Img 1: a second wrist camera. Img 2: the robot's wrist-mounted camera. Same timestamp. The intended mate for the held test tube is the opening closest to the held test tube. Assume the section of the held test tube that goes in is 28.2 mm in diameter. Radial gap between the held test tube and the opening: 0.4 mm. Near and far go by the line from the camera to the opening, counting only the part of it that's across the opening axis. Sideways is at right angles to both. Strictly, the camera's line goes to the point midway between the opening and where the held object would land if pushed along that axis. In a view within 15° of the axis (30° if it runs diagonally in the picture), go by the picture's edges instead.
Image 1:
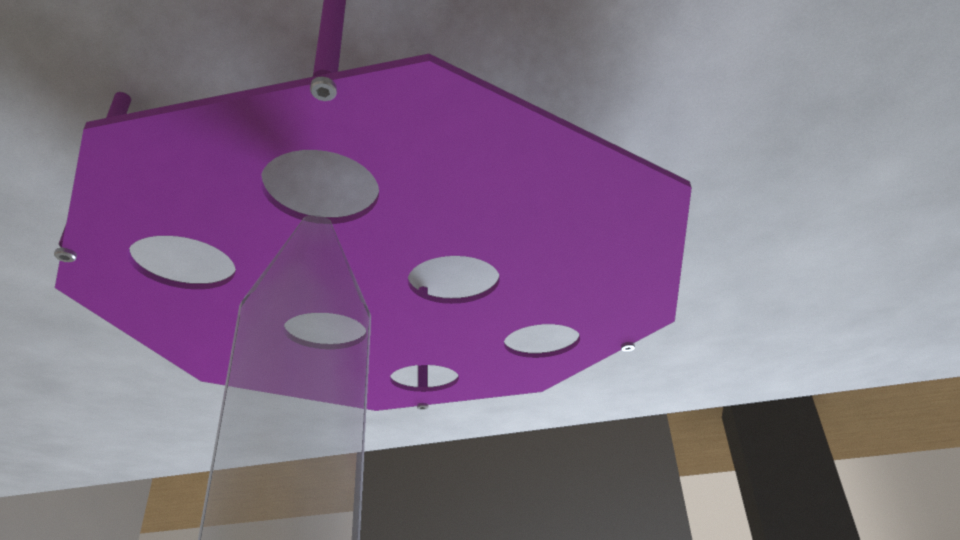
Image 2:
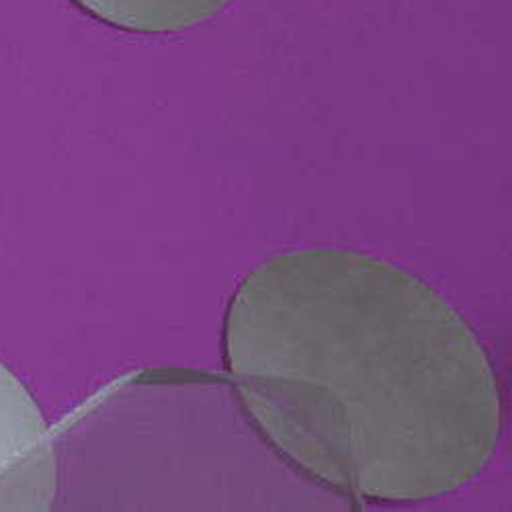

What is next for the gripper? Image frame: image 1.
It's lined up and straight, so guide it straight in.
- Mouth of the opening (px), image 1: (320, 189)
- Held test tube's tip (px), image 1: (316, 223)
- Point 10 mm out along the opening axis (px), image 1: (317, 222)
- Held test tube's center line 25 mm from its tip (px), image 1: (306, 315)
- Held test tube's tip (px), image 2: (313, 412)
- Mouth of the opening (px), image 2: (349, 377)
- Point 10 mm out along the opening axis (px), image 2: (315, 411)
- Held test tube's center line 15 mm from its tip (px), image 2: (256, 471)
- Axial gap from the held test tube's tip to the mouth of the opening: 10 mm
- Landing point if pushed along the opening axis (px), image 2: (348, 377)
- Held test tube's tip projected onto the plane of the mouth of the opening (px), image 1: (320, 190)
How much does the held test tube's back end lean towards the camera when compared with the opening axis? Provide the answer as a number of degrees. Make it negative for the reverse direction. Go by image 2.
0
